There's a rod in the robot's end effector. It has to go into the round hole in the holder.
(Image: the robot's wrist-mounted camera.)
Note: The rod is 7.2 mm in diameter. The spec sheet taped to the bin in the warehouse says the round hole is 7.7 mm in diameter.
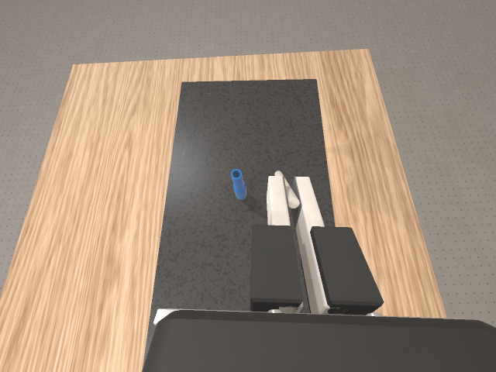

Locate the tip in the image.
[278, 174]

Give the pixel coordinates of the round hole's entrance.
[236, 173]

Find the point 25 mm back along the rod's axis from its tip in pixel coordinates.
[281, 180]

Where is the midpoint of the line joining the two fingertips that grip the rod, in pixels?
[286, 188]

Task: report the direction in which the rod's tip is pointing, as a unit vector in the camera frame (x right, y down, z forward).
[0.02, -0.28, 0.96]

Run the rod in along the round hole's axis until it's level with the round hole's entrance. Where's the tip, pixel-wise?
[278, 175]

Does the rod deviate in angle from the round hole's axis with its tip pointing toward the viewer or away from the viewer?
Away

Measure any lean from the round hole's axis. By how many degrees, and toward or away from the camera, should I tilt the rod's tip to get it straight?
34 degrees, toward the camera.
